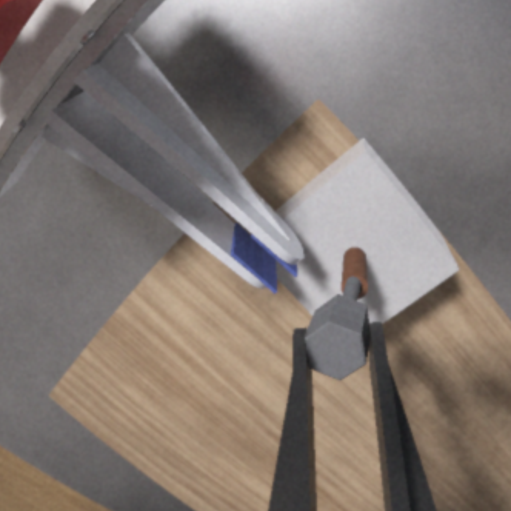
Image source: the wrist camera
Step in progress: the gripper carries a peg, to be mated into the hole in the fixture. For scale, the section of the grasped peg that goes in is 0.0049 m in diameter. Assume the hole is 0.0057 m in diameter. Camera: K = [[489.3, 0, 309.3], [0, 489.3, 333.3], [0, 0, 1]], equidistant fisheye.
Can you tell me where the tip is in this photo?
(353, 283)
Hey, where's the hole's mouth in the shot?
(354, 287)
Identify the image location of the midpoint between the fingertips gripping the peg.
(338, 334)
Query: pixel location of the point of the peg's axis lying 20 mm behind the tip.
(347, 307)
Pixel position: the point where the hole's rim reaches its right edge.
(362, 288)
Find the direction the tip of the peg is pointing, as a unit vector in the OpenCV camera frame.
[0.18, -0.45, 0.88]
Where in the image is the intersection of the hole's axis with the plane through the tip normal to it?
(354, 289)
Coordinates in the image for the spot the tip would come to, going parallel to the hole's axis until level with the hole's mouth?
(353, 281)
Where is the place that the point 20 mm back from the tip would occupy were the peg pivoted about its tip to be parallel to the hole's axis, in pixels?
(352, 309)
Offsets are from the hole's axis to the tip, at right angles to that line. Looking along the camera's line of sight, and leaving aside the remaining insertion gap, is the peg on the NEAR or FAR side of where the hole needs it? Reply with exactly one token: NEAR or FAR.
NEAR
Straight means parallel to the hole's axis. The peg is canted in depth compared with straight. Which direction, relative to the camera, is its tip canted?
Away from the camera
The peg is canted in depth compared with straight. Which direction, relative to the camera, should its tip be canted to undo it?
Toward the camera
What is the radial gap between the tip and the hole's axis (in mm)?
2.3
